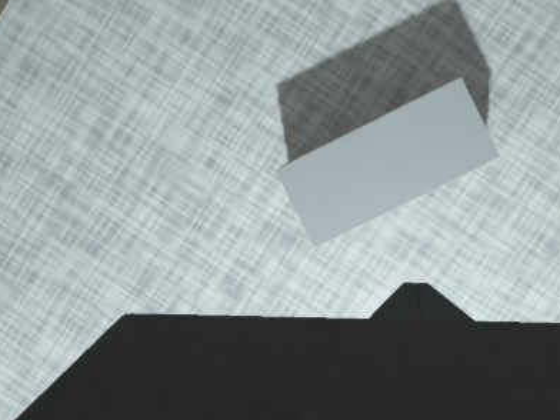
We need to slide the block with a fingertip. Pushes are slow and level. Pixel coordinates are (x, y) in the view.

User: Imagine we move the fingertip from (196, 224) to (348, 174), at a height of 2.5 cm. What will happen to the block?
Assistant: It slides along with almost no turn.
